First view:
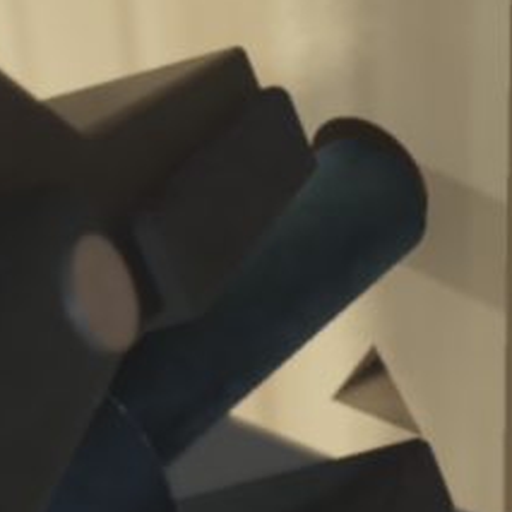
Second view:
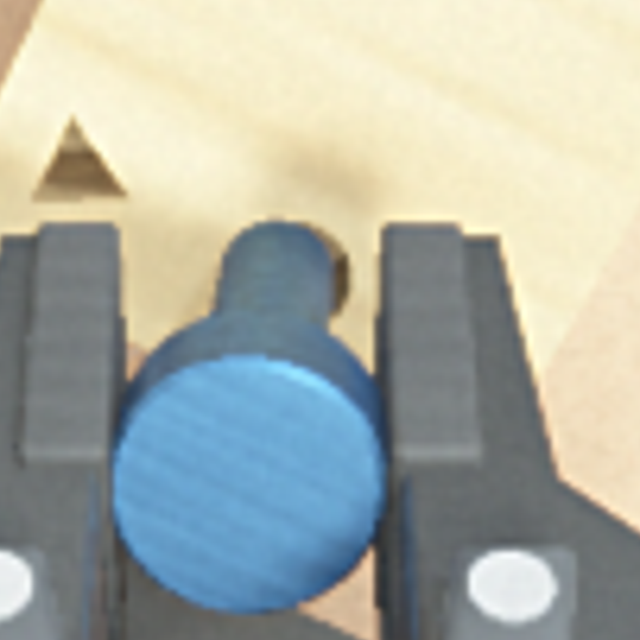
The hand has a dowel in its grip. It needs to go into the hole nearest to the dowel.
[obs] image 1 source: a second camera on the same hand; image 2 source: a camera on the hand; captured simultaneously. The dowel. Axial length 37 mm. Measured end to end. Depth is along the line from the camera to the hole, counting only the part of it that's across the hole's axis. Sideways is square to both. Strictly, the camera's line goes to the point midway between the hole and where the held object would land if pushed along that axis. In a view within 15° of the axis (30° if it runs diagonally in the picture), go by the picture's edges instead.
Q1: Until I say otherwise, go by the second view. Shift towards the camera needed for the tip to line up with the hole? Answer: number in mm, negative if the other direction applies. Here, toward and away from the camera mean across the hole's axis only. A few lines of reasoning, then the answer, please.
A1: The second view: tip at (276, 273), hole at (293, 277)
The first view: tip at (368, 198), hole at (368, 178)
Let g be the gap along the axis, d the offset away from the second view's camera, and s the offset to the right in the second view
s ≈ -1.2 mm
In the second view it looks -0.1 mm out along the axis: 0.31 g + 0.95 d + 0.01 s = -0.1
In the first view it looks 0.8 mm out along the axis: 0.75 g - 0.57 d - 0.35 s = 0.8
Solving: g = 0.3 mm, d = -0.2 mm
=> -0.2
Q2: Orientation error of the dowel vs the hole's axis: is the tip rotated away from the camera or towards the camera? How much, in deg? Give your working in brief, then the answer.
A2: If it were straight, the dowel would be seen about 18° from end-on
It's seen about 20° from end-on
Its tail end leans 20 - 18 = 2° away from the camera, so its tip points towards the camera
=> Towards, 2°
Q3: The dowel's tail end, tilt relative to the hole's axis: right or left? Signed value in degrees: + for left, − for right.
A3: -1
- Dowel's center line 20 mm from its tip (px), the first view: (154, 375)
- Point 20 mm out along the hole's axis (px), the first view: (144, 356)
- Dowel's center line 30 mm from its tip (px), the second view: (252, 444)
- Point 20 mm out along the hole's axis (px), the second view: (278, 374)
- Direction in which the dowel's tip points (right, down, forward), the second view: [0.06, -0.40, 0.91]
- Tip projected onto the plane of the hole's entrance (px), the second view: (276, 272)
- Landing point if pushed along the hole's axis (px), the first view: (371, 196)
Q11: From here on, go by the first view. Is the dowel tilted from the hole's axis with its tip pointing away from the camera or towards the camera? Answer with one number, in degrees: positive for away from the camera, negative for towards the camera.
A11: +2
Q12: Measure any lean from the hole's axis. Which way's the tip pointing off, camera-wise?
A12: Away from the camera.
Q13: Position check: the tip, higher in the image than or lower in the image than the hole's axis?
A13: Lower
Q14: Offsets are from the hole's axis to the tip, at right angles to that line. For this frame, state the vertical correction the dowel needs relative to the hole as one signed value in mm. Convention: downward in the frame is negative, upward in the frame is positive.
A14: +0.9 mm
